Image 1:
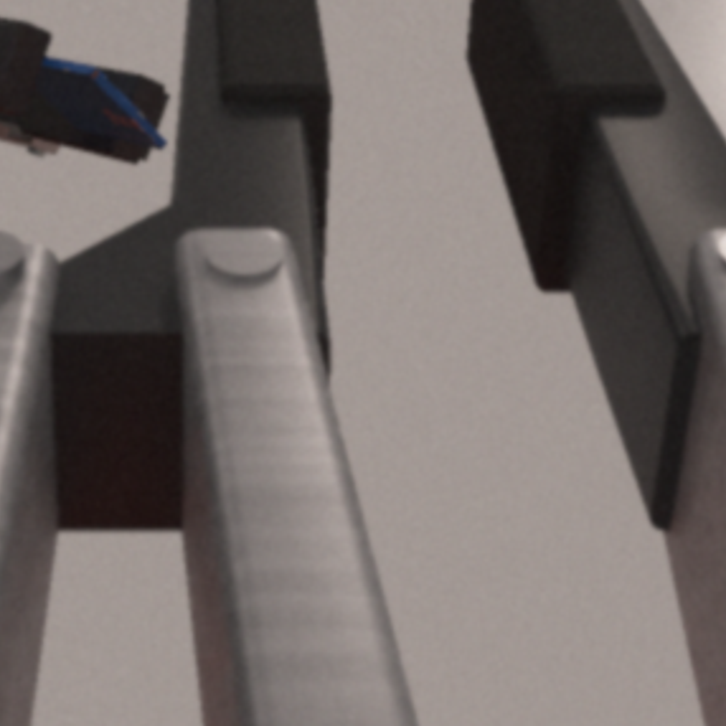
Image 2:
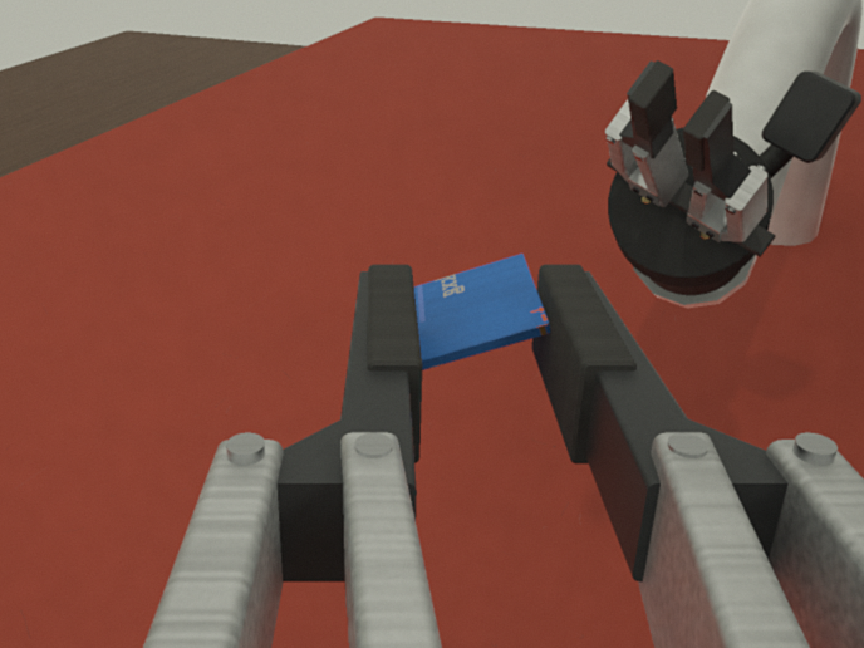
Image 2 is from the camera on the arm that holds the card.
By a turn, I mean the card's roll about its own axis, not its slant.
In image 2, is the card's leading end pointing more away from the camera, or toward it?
Away
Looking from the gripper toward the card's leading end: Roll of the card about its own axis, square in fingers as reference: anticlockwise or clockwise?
Anticlockwise
